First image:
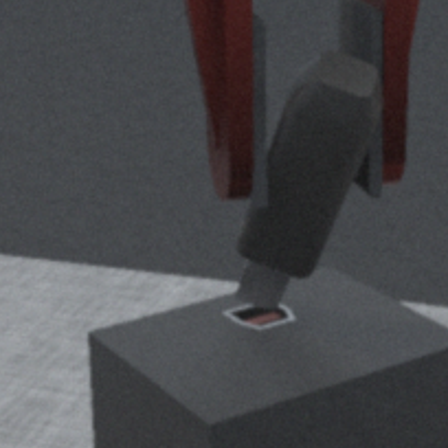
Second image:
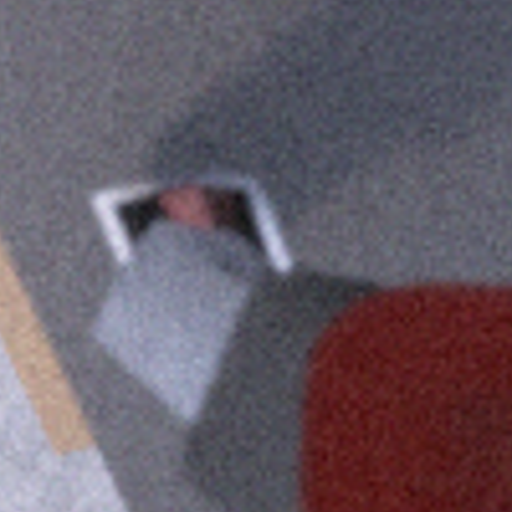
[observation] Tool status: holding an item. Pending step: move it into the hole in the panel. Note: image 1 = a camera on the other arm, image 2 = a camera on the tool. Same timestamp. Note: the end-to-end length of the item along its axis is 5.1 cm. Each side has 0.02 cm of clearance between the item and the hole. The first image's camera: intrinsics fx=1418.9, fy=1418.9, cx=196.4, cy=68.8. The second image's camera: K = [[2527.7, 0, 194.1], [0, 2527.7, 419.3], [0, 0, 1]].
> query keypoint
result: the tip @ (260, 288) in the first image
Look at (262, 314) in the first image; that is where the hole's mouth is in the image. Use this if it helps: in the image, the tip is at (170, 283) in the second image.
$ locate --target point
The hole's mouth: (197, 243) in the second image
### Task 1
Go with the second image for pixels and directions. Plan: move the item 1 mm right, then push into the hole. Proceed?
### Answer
Not yet. Tilt the item's rear end 32 deg left and 8 deg away from the camera, pivoting on its tip. Twist it 44 deg clockwise, as seen from its rear end. Then make that move, and slide it straight in.
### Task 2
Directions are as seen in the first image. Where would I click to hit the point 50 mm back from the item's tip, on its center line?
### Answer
(344, 79)
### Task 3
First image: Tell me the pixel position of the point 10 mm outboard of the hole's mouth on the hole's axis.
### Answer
(260, 257)
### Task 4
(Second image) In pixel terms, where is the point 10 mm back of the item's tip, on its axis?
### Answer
(269, 366)
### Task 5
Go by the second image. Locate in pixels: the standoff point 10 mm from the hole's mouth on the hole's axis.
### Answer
(194, 356)
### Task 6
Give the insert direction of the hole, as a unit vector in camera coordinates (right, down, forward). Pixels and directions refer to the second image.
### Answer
[0.02, -0.66, 0.75]
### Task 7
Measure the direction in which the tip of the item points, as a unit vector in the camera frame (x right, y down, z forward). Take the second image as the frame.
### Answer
[-0.53, -0.48, 0.70]
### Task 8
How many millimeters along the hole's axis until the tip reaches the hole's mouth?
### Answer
4 mm
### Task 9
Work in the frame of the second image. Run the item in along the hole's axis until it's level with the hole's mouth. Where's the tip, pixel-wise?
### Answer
(172, 239)
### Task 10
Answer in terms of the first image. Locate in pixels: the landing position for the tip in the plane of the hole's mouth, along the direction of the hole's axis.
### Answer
(261, 311)
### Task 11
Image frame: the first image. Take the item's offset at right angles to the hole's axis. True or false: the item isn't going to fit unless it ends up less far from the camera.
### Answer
True
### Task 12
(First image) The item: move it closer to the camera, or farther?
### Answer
Closer
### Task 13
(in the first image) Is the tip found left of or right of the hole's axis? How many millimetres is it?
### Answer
0 mm
